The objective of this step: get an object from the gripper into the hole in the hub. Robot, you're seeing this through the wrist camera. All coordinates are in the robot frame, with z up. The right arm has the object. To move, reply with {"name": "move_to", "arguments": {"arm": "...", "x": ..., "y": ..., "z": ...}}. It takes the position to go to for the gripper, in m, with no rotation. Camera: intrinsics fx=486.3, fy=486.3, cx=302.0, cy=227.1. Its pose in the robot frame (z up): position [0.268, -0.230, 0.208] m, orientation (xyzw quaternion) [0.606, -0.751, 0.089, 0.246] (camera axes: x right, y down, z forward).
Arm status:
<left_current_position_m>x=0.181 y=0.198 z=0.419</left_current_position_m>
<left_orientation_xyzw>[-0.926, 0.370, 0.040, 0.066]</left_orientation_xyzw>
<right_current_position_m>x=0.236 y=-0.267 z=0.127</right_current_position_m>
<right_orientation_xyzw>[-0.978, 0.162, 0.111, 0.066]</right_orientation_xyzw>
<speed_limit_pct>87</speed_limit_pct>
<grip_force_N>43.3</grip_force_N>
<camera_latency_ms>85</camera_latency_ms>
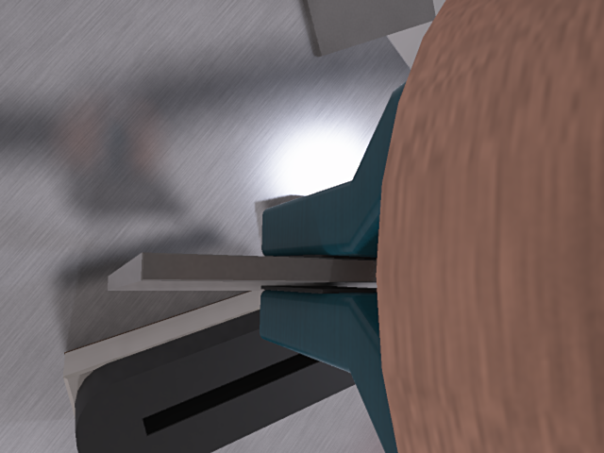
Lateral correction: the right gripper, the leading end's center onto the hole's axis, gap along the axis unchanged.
{"name": "move_to", "arguments": {"arm": "right", "x": 0.207, "y": -0.268, "z": 0.134}}
